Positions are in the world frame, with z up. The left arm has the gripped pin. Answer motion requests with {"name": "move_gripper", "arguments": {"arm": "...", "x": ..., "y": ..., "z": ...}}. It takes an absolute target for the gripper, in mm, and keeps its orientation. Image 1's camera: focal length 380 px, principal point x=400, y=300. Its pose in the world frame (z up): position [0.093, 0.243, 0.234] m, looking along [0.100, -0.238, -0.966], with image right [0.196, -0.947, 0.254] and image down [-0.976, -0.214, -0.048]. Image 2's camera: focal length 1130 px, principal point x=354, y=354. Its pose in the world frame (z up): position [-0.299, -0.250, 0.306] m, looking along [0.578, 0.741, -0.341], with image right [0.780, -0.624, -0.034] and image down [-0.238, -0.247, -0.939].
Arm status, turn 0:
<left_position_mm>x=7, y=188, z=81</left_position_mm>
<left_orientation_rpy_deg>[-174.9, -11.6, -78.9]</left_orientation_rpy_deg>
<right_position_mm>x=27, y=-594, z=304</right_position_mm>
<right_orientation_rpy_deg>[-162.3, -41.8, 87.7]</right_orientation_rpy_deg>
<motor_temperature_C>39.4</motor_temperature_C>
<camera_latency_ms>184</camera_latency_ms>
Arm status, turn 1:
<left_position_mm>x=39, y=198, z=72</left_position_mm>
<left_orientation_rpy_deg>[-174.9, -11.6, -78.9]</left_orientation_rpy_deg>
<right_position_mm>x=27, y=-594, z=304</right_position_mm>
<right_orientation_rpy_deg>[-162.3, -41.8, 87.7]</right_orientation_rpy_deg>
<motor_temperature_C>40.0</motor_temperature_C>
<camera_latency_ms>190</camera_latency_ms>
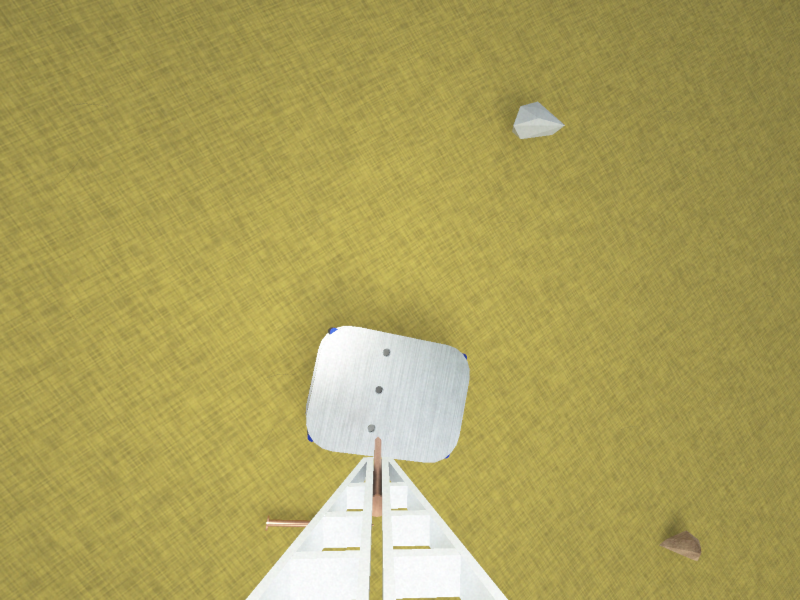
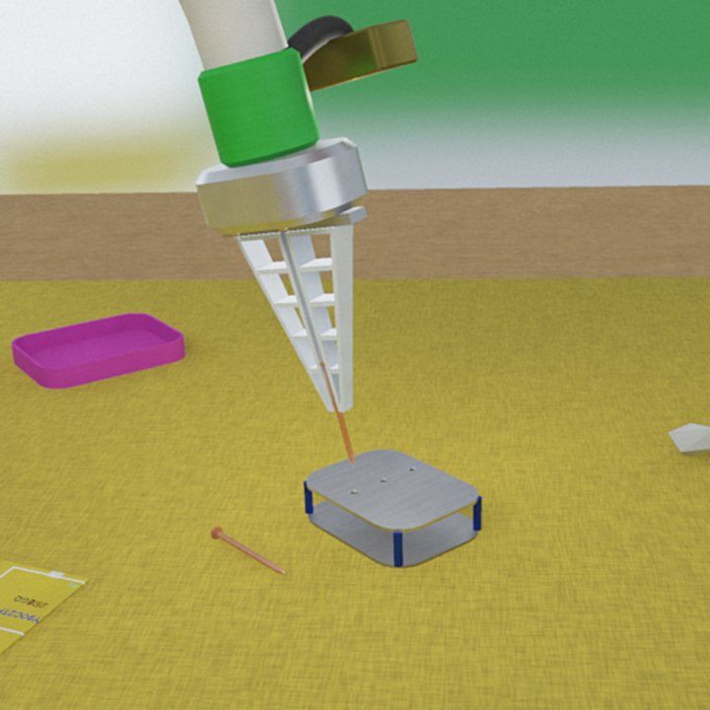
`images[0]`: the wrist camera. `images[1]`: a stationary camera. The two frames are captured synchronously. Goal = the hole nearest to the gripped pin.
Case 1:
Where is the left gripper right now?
x=39, y=198, z=72
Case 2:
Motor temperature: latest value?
40.0 C
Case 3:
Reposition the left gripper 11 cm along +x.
{"name": "move_gripper", "arguments": {"arm": "left", "x": 149, "y": 198, "z": 72}}
